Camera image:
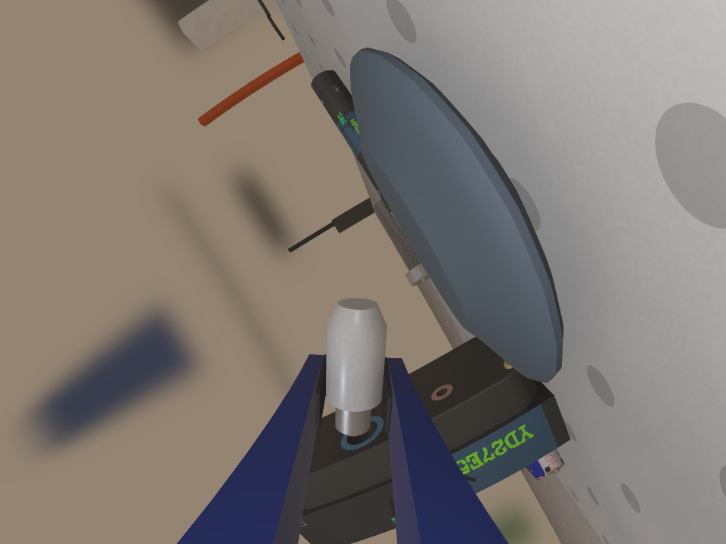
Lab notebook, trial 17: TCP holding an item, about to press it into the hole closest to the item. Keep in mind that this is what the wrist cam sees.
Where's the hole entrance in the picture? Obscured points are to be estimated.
[362, 432]
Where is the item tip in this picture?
[352, 429]
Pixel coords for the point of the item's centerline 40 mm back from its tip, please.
[356, 324]
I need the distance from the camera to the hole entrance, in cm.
13.5 cm
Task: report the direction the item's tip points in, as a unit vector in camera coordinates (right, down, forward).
[-0.05, 0.98, 0.21]
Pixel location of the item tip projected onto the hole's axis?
[356, 425]
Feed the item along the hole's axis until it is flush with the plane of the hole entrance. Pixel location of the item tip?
[358, 436]
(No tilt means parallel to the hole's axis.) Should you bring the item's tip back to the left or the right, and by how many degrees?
The right, 30°
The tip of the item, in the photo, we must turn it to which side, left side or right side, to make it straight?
right
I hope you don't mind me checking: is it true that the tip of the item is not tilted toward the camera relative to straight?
Yes
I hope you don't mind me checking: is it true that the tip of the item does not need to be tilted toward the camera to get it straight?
No
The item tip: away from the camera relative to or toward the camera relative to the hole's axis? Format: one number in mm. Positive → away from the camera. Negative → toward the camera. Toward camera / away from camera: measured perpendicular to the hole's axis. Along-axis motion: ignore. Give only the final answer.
-0.8
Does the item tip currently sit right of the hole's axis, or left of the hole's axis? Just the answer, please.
Left
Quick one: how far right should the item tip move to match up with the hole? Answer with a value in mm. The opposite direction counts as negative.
2.0
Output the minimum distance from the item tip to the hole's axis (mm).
2.2 mm
